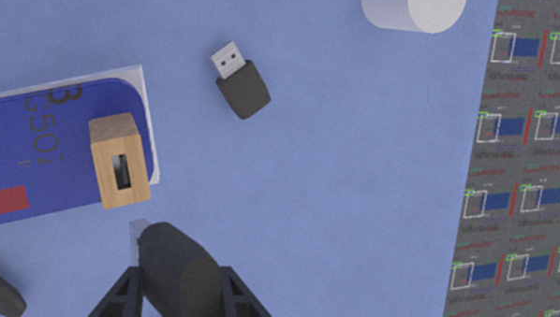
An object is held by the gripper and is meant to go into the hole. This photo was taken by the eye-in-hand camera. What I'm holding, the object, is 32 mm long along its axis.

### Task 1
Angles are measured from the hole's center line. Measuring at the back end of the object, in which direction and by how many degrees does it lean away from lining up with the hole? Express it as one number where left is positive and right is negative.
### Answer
-16.8°
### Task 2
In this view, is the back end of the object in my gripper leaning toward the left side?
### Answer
No
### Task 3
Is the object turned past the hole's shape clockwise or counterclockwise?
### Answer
clockwise
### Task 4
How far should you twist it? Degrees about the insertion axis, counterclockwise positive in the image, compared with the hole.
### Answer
+7.9
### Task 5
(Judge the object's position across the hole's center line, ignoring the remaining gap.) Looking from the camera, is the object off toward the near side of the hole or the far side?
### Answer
Far side
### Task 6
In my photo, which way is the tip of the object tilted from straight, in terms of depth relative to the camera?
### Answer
Away from the camera
